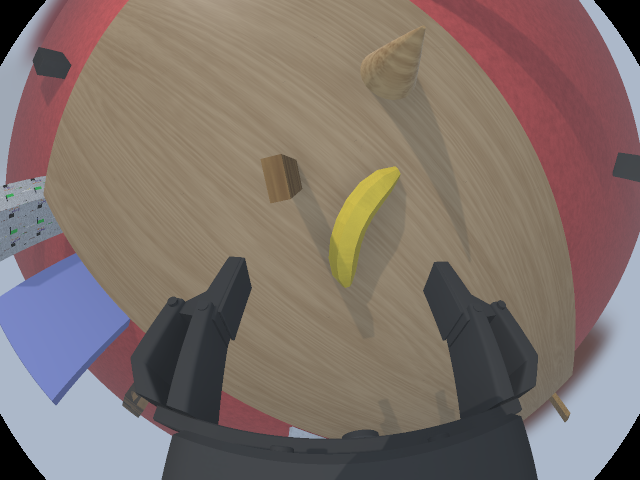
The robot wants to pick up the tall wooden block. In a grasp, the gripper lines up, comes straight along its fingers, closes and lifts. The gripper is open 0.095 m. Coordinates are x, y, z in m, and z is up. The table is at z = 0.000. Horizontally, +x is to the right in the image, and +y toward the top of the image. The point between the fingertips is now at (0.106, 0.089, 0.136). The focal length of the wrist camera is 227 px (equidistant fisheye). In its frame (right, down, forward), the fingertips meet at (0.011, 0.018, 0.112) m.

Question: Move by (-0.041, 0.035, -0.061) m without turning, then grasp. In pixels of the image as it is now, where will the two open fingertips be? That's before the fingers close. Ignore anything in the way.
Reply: (220, 195) and (345, 195)

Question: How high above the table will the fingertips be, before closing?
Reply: 0.075 m

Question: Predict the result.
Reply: It's held firmly, and lifts cleanly.

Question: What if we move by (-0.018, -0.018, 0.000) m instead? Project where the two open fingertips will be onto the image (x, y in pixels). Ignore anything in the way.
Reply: (224, 300) and (393, 306)

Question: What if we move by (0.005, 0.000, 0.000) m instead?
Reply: (258, 274) and (436, 276)
